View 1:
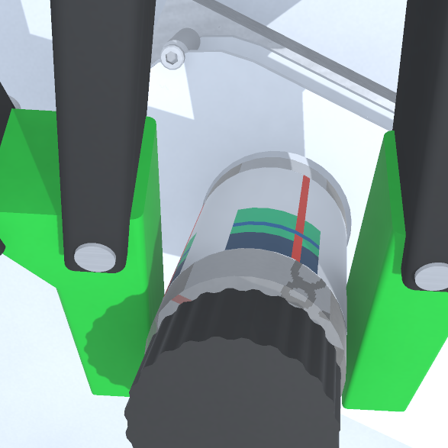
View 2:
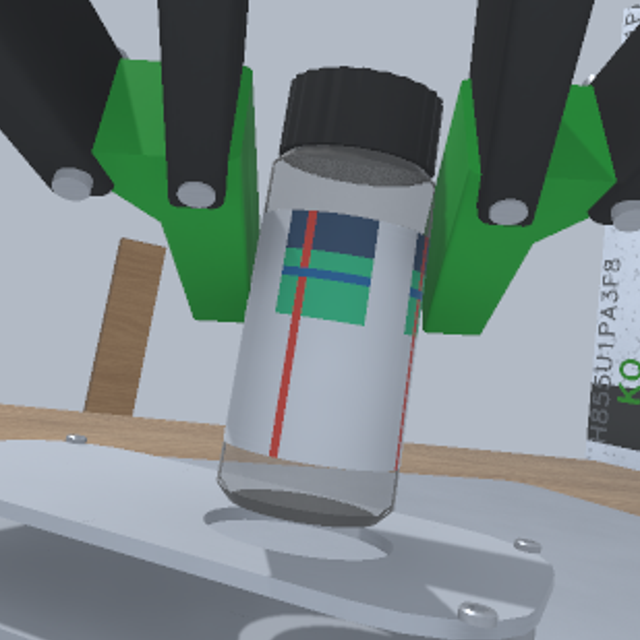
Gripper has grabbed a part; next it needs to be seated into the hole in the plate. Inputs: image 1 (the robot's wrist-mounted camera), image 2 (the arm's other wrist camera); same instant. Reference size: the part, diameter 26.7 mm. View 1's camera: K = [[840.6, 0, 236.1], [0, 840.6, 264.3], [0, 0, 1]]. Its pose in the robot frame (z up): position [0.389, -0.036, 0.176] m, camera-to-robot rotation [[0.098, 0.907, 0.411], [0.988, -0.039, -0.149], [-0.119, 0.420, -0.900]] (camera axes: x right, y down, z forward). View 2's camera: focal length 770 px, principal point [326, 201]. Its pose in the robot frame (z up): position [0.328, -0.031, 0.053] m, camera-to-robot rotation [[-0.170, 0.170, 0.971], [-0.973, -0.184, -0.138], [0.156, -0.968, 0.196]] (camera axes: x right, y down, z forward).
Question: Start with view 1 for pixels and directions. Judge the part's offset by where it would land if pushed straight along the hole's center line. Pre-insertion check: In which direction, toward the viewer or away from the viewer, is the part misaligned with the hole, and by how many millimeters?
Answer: Toward the viewer, 1.7 mm

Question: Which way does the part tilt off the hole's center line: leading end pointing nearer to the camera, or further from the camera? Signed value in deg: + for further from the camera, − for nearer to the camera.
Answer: 0

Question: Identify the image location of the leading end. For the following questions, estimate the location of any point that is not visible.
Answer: [274, 222]

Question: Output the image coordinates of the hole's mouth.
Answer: [275, 223]

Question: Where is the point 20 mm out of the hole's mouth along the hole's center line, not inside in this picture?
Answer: [266, 267]

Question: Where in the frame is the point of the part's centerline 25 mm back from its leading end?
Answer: [262, 281]

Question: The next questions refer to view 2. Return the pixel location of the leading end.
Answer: [303, 507]

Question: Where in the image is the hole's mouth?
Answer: [298, 530]

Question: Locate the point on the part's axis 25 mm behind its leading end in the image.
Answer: [329, 338]

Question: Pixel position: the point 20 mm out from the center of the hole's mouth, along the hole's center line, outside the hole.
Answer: [319, 394]

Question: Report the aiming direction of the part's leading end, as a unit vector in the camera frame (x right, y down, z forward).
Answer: [-0.16, 0.97, -0.20]

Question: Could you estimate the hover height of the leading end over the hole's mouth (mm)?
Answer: 3.7

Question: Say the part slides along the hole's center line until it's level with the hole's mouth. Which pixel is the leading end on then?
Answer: [298, 533]

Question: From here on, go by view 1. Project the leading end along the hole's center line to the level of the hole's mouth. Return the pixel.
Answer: [275, 215]

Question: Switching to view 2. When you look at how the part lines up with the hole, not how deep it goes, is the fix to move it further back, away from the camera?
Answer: Yes

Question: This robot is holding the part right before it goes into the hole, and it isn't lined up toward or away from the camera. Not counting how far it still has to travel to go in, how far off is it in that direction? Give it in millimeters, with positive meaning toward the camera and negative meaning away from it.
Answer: +1.7 mm
